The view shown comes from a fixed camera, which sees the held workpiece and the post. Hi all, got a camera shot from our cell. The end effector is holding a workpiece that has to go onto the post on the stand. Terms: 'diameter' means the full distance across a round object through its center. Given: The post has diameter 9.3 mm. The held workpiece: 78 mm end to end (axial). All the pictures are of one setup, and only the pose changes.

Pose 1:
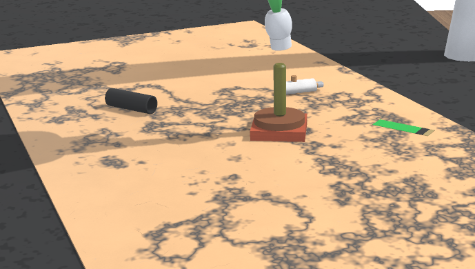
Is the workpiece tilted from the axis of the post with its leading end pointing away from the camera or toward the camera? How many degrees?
5° away
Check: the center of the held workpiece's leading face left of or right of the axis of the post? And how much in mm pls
1 mm right
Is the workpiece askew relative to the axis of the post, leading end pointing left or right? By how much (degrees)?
7° right
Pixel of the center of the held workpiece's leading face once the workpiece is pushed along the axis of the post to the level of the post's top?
(281, 64)

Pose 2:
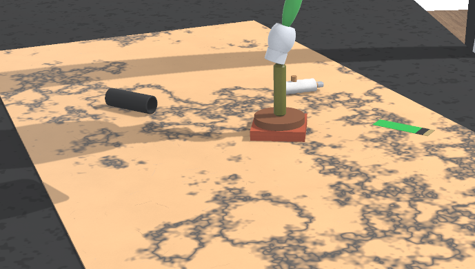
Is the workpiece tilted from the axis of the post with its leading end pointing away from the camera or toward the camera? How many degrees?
10° toward
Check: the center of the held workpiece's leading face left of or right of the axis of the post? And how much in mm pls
4 mm left
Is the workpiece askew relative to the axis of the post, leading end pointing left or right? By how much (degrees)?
18° left
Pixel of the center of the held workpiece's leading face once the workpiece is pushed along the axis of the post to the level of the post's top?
(274, 65)
